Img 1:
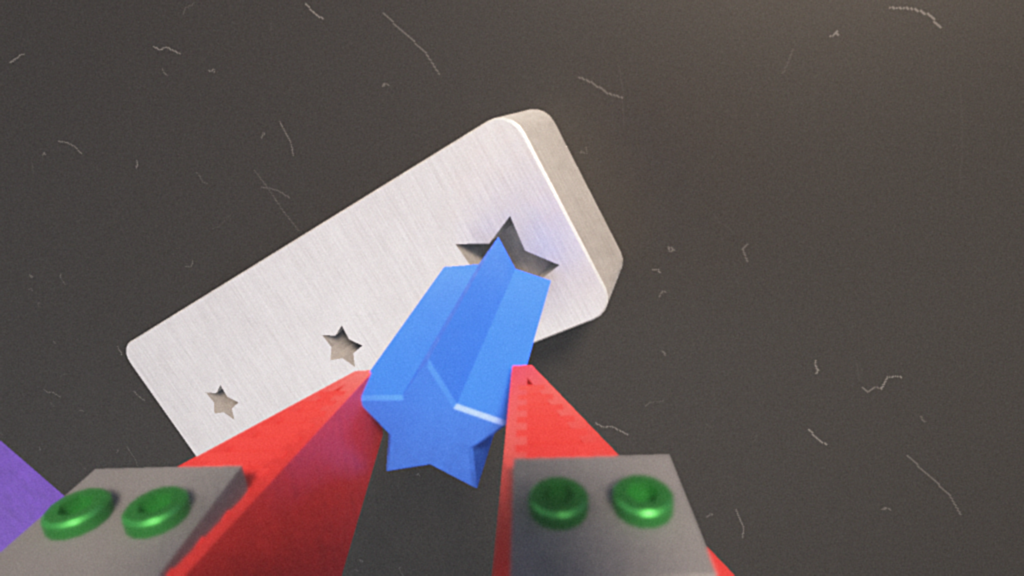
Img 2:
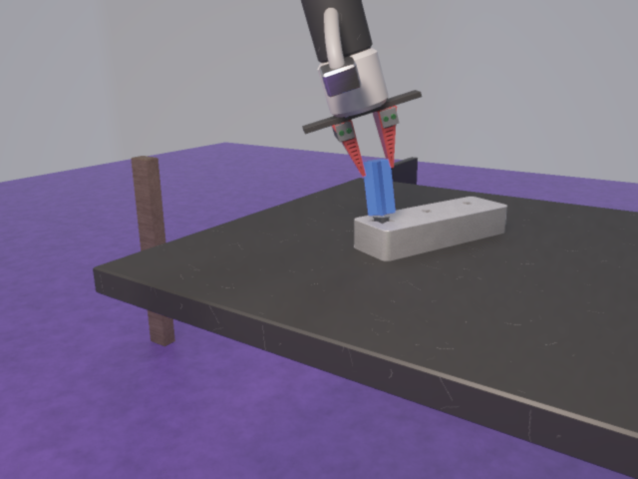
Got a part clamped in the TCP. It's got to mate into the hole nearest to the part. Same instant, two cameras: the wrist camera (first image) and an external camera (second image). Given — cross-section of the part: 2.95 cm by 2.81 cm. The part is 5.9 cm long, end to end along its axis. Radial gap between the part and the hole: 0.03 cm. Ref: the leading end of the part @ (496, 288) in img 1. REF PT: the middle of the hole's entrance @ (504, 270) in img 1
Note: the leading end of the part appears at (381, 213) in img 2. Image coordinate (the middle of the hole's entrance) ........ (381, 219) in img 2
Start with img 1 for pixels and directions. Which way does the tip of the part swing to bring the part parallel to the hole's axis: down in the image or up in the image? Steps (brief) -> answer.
Tip at (496, 288)
50 mm back along its center line: (443, 401)
If it were straight, that would be at (413, 378)
The difference has a component of 19.7 px down in the image
At about 4.43 px/mm, that's 19.7 / 4.43 = 4.4 mm
Its back end leans asin(4.4 / 50) = 5° that way, so its tip points up in the image
Answer: Down

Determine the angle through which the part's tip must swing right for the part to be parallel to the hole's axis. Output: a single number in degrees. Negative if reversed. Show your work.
Tip at (496, 288)
50 mm back along its center line: (443, 401)
If it were straight, that would be at (413, 378)
The difference has a component of 28.1 px right
At about 4.73 px/mm, that's 28.1 / 4.73 = 5.9 mm
Its back end leans asin(5.9 / 50) = 7° that way, so its tip points left
Answer: +7

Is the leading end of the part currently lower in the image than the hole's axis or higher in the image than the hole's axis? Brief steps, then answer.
Tip at (496, 288), hole at (504, 270)
Gap along the axis ≈ 6.0 mm
Pushed straight in, it lands at (503, 280)
Its miss has a component of 10.1 px down in the image
Scale that way ≈ 3.31 px/mm
Offset = 10.1 / 3.31 = 3.1 mm
Answer: Lower
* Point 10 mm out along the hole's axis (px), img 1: (492, 283)
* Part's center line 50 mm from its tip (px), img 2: (376, 168)
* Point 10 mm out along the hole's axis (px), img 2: (381, 211)
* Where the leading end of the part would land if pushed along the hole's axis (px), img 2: (381, 219)

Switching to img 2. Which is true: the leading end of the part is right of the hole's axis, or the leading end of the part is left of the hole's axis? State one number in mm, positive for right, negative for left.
-0.2
